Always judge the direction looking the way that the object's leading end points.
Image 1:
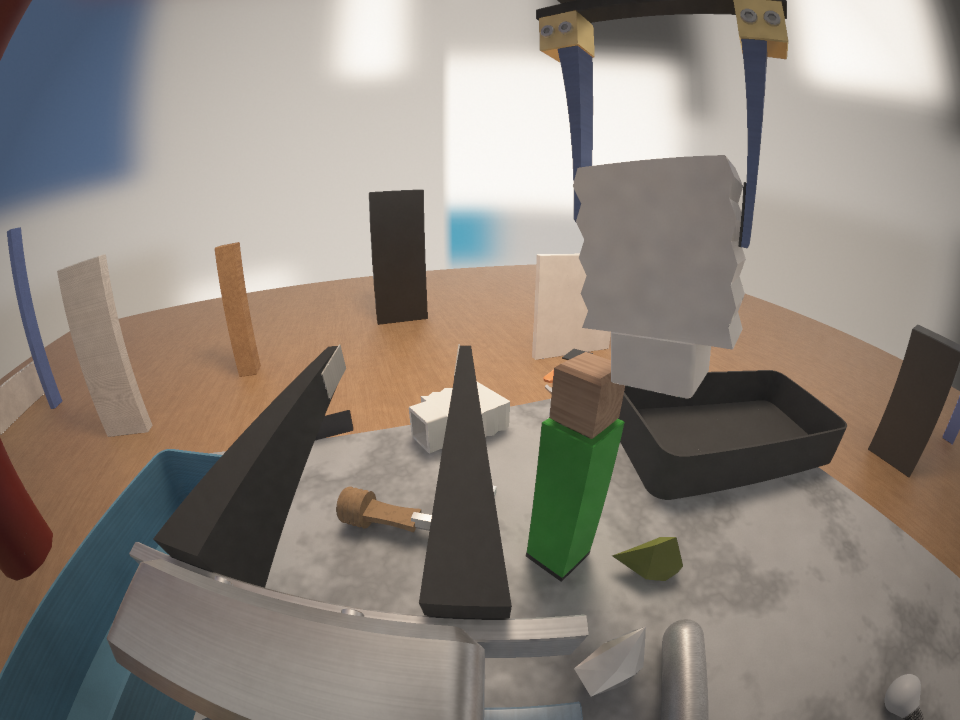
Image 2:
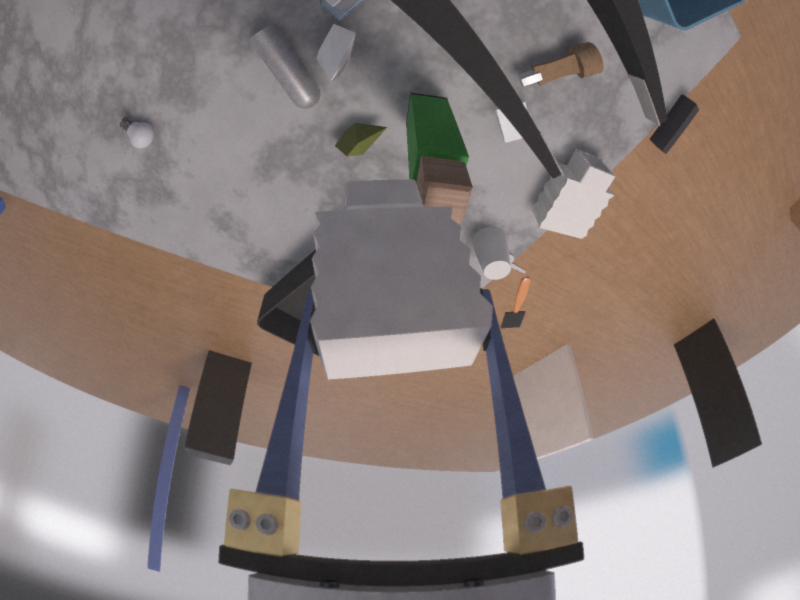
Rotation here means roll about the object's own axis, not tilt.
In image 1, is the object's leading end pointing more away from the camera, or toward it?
Away

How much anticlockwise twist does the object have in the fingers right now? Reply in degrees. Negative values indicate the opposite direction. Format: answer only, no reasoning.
-4

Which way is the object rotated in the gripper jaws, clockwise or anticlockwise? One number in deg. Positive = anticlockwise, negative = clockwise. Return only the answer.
-4
